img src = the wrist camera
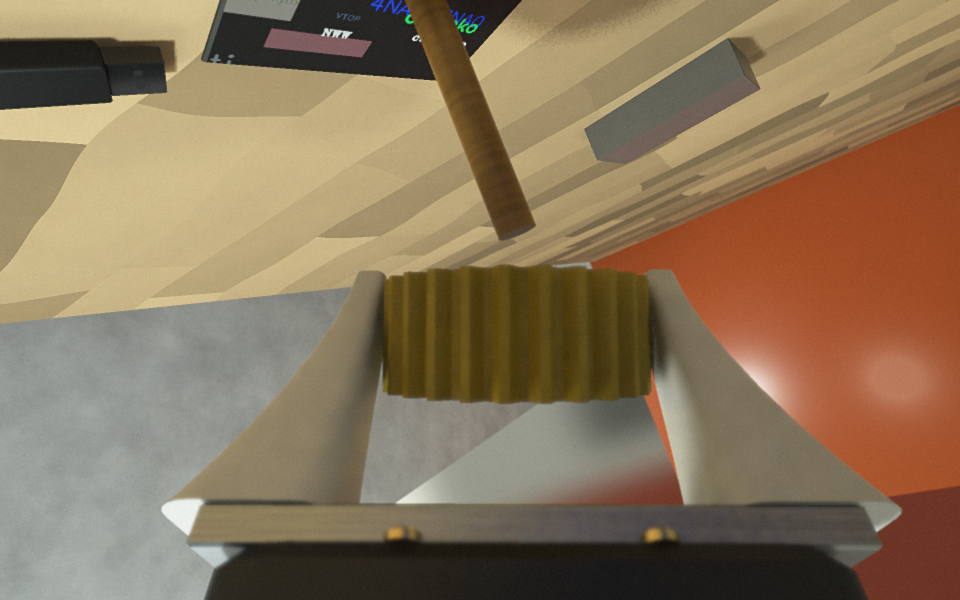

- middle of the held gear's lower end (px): x=514, y=283
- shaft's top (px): x=517, y=232
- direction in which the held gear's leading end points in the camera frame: [0.00, -1.00, 0.08]
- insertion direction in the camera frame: [-0.36, -0.93, 0.09]
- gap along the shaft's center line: 10.0 mm
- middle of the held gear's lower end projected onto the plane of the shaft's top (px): x=497, y=240
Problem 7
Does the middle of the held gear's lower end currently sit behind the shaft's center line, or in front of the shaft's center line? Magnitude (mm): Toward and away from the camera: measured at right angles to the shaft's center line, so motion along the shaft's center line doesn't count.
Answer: behind, 0.3 mm
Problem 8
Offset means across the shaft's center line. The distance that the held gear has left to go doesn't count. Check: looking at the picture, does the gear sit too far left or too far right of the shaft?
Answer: Too far left
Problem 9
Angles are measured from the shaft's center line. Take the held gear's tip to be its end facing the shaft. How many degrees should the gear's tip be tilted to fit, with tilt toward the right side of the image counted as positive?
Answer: -20.7°
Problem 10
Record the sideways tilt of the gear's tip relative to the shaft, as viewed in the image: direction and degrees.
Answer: Right, 20.7°
